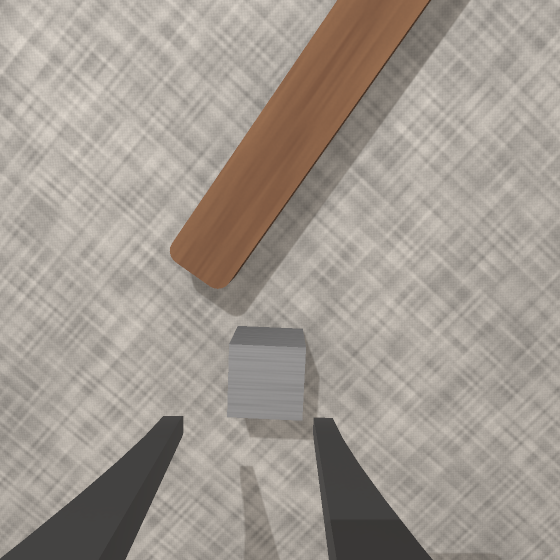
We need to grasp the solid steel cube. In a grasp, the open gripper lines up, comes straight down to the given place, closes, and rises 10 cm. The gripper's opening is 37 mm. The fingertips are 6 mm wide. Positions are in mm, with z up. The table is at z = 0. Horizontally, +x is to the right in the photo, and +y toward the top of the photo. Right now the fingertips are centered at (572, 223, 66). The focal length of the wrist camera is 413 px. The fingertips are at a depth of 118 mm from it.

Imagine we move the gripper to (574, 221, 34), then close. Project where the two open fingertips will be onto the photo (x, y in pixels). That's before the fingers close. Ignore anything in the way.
(212, 388) and (314, 389)

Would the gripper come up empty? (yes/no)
yes

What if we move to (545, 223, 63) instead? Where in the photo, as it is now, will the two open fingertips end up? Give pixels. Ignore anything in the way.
(95, 417) and (220, 418)
